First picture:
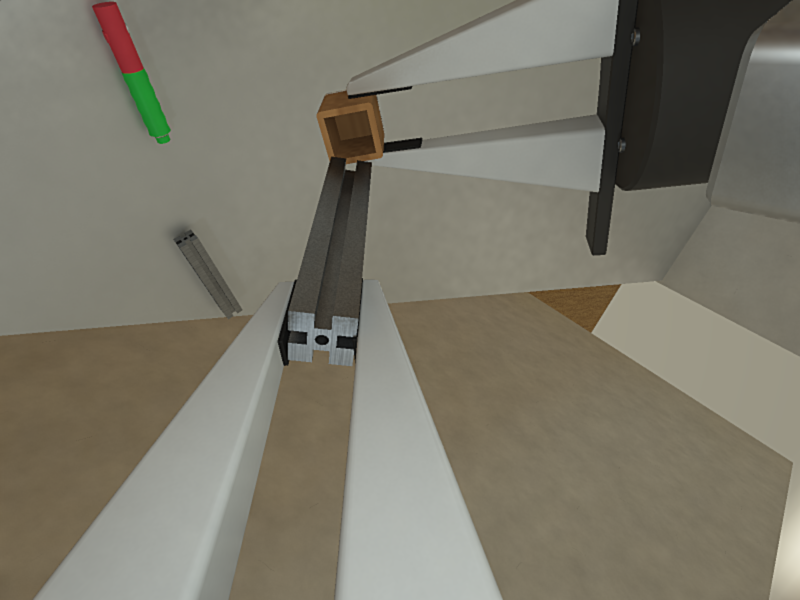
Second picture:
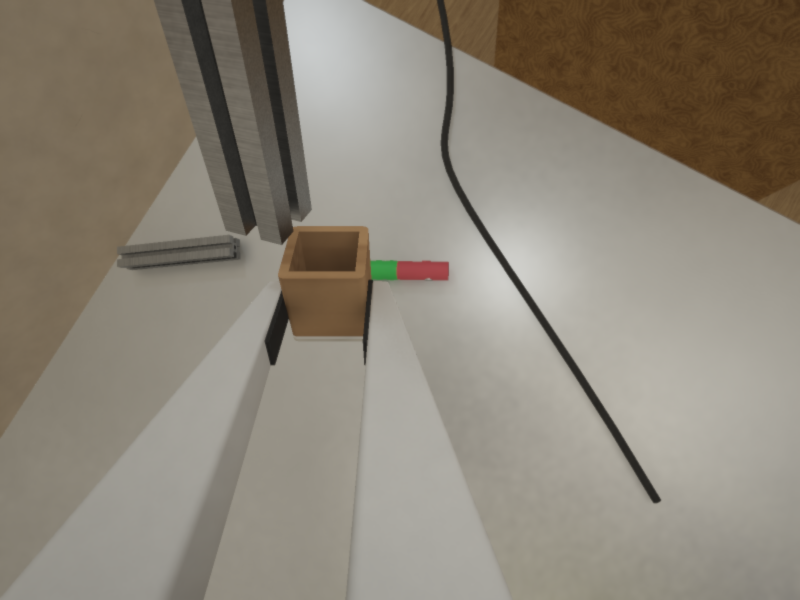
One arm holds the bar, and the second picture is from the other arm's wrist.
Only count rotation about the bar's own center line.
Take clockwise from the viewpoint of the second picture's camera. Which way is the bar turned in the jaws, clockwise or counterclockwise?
Clockwise

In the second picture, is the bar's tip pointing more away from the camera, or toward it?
Away
